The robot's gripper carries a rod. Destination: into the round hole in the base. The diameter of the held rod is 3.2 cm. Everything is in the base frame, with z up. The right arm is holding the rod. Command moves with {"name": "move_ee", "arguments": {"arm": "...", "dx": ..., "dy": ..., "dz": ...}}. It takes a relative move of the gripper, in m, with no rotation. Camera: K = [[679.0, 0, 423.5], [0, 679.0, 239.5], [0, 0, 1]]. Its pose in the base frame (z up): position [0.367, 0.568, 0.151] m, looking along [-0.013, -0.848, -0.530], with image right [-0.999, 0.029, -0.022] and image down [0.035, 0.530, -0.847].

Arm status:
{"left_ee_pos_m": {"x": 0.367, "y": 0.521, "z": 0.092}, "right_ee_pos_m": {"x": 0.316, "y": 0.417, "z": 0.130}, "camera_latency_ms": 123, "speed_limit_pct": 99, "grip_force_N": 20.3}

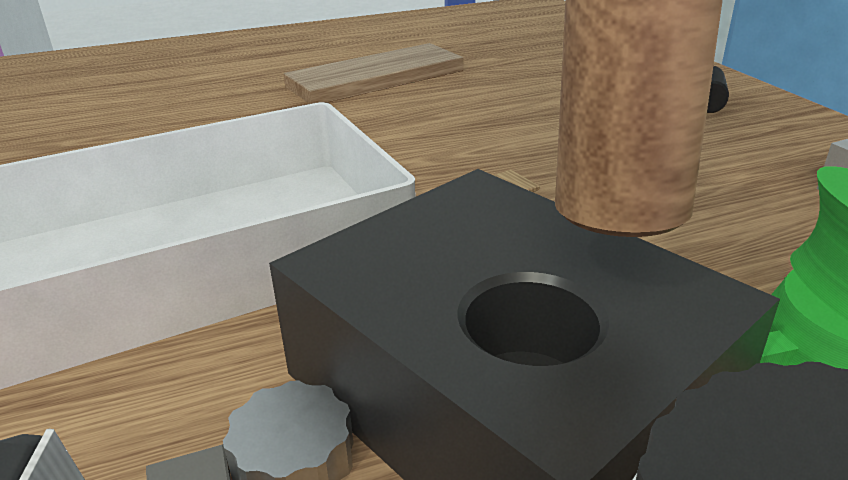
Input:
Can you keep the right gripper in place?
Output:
{"name": "move_ee", "arguments": {"arm": "right", "dx": 0.000, "dy": 0.000, "dz": 0.000}}
